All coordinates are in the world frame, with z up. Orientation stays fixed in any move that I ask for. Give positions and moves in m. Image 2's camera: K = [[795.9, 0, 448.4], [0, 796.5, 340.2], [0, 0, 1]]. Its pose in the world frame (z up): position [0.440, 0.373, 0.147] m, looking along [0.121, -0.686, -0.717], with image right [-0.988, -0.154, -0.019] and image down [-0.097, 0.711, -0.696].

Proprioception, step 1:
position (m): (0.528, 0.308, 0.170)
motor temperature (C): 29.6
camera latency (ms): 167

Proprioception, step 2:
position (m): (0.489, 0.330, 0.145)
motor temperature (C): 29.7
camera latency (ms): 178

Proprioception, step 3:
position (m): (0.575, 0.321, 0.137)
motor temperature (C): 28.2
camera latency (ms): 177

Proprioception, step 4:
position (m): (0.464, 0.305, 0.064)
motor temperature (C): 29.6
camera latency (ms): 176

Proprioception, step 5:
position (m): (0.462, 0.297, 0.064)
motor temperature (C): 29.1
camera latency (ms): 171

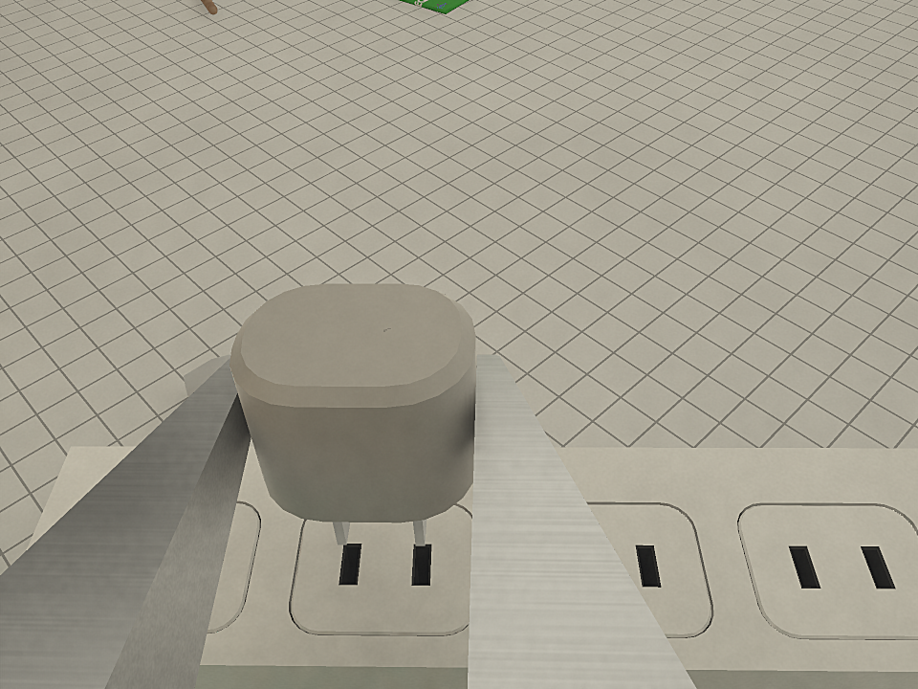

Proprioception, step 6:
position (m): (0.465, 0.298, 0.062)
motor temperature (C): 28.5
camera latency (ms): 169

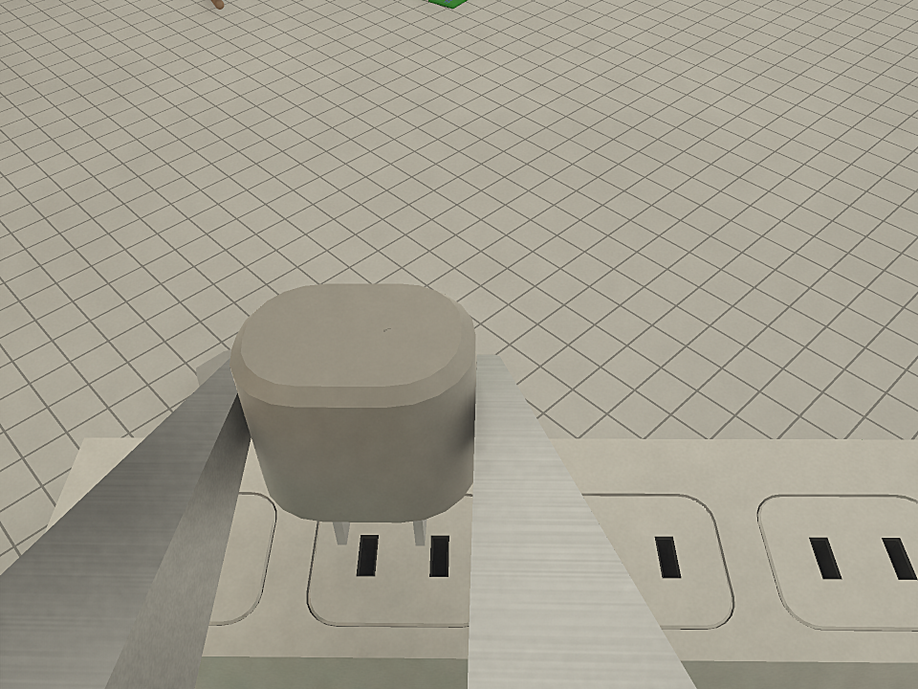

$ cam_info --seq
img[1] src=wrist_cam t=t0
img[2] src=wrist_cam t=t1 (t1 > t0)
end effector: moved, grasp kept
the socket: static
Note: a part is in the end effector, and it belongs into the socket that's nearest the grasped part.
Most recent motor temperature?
28.5 C
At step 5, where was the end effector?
(0.462, 0.297, 0.064)
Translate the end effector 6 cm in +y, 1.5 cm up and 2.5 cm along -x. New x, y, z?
(0.440, 0.358, 0.077)
